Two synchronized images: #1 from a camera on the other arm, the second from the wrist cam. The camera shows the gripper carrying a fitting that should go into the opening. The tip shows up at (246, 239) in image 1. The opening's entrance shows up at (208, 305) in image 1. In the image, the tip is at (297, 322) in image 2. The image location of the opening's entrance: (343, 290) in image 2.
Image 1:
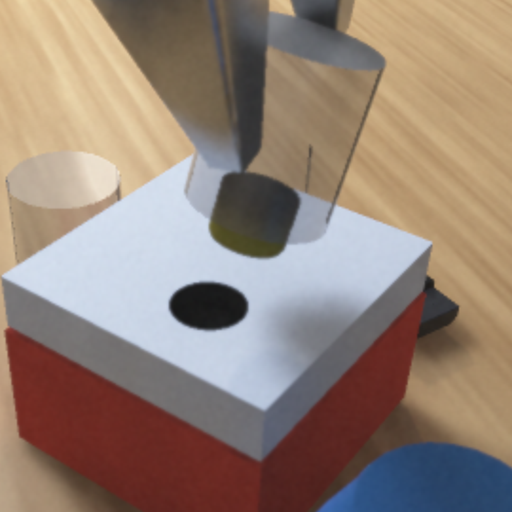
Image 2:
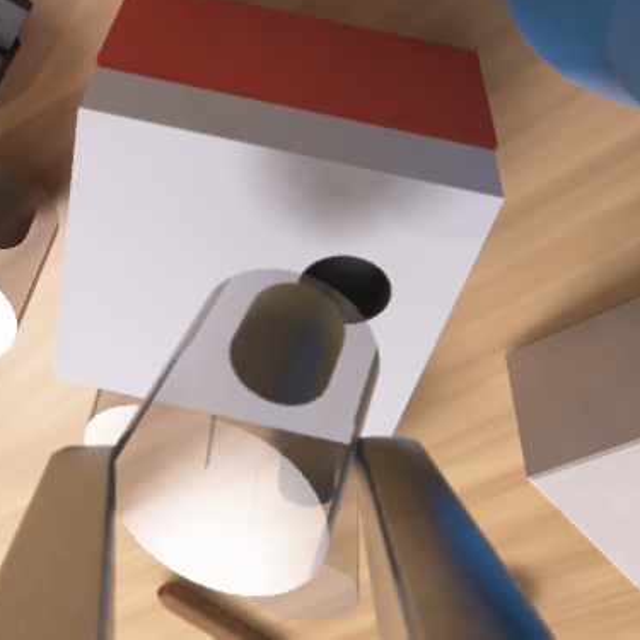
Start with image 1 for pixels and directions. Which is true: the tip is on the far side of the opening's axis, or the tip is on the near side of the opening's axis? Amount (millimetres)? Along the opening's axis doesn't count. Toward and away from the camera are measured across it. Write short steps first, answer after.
Image 1: tip at (246, 239), opening at (208, 305)
Image 2: tip at (297, 322), opening at (343, 290)
Let g be the gap along the axis, d the offset away from image 1's camera, and s the offset to the right in image 1
s ≈ 5.6 mm
In image 1 it looks 10.9 mm out along the axis: 0.79 g + 0.61 d - 0.01 s = 10.9
In image 2 it looks -5.9 mm across the axis (right is positive): -0.94 d - 0.34 s = -5.9
Solving: g = 10.6 mm, d = 4.3 mm
Final answer: Far side, 4.3 mm

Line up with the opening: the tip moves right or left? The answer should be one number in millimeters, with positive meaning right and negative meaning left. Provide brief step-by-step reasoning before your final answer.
Tip at (246, 239), opening at (208, 305)
Gap along the axis ≈ 10.6 mm
Pushed straight in, it lands at (243, 291)
Its miss has a component of 33.7 px right
Scale that way ≈ 5.98 px/mm
Offset = 33.7 / 5.98 = 5.6 mm
Final answer: -5.6

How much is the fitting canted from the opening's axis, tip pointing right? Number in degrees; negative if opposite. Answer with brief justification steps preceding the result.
Tip at (246, 239)
30 mm back along its center line: (301, 61)
If it were straight, that would be at (256, 64)
The difference has a component of 46.5 px right
At about 6.91 px/mm, that's 46.5 / 6.91 = 6.7 mm
Its back end leans asin(6.7 / 30) = 13° that way, so its tip points left
Final answer: -13

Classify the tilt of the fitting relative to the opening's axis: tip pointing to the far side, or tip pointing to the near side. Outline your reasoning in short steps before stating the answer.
If it were straight, the fitting would be seen about 56° from end-on
It's seen about 65° from end-on
Its back end leans 65 - 56 = 9° to the far side, so its tip points to the near side
Final answer: Near side
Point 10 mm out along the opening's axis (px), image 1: (210, 255)
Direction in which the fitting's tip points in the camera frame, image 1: [-0.26, 0.83, 0.50]
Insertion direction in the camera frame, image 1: [-0.04, 0.78, 0.63]
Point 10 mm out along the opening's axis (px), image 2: (343, 342)
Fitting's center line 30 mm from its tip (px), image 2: (224, 484)
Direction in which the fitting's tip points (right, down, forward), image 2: [0.36, -0.43, 0.83]
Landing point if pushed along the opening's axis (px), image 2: (301, 269)

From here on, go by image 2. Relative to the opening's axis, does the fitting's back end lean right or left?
Left

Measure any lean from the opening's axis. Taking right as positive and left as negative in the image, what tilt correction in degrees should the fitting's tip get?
-12°

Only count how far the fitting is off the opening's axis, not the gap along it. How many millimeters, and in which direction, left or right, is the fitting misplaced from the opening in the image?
6.1 mm, left

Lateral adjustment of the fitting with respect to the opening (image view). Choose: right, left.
Right
